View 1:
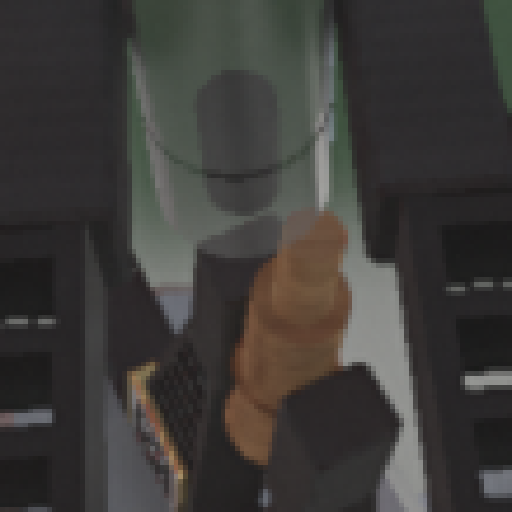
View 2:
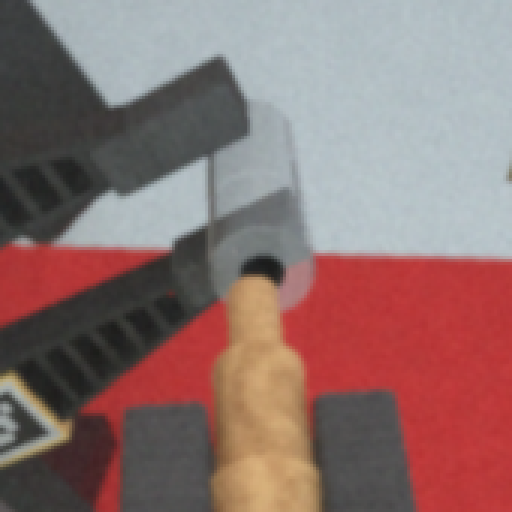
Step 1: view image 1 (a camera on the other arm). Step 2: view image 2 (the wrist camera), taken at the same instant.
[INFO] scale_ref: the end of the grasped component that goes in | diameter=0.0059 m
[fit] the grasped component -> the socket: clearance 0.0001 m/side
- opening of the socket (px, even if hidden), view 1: (242, 182)
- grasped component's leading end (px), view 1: (315, 234)
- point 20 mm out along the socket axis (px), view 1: (250, 287)
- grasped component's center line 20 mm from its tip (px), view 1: (293, 335)
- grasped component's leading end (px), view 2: (252, 295)
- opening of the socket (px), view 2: (262, 274)
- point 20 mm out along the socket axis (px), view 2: (272, 378)
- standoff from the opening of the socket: 12 mm
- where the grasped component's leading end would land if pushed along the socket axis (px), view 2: (247, 234)
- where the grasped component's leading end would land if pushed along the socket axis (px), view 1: (316, 166)

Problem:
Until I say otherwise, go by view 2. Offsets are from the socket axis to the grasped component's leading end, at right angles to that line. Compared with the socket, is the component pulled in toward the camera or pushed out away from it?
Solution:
Pulled in

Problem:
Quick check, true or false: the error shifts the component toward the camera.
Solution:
True

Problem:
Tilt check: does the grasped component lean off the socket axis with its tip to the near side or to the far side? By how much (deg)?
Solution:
7 degrees to the near side

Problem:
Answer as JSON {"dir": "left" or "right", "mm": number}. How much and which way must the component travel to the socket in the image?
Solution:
{"dir": "right", "mm": 1}

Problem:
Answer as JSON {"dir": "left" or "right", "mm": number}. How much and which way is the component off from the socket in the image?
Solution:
{"dir": "left", "mm": 1}
